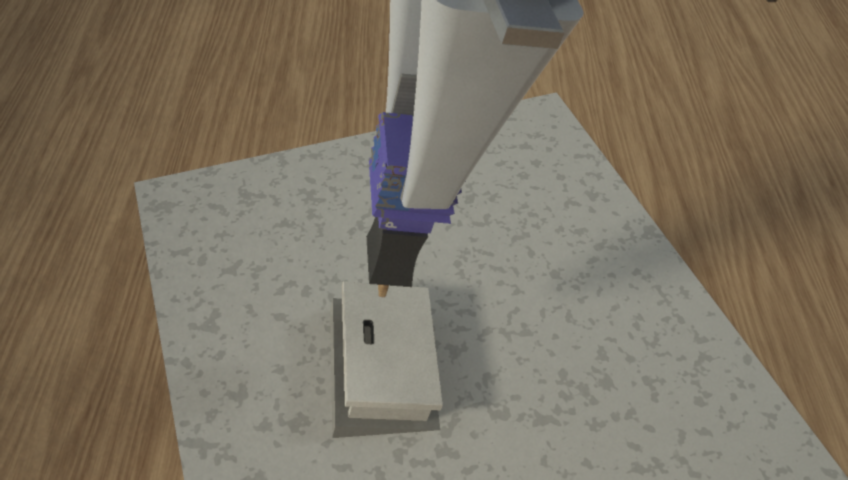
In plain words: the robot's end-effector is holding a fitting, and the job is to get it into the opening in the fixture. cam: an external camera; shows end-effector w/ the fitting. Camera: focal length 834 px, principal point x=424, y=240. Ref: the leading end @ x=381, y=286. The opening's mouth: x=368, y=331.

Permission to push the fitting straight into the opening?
Yes. It's lined up and straight, so push it straight in.
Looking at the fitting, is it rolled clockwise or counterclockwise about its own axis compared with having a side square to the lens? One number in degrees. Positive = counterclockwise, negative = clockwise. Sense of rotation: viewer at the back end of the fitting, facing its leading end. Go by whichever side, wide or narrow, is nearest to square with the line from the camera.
15
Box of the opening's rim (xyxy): [364, 320, 373, 343]
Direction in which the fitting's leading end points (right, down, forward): [-0.22, 0.68, 0.70]
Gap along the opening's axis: 33.4 mm
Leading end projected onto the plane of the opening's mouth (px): x=368, y=331
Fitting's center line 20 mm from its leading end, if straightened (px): x=390, y=256
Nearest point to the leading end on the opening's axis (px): x=381, y=286
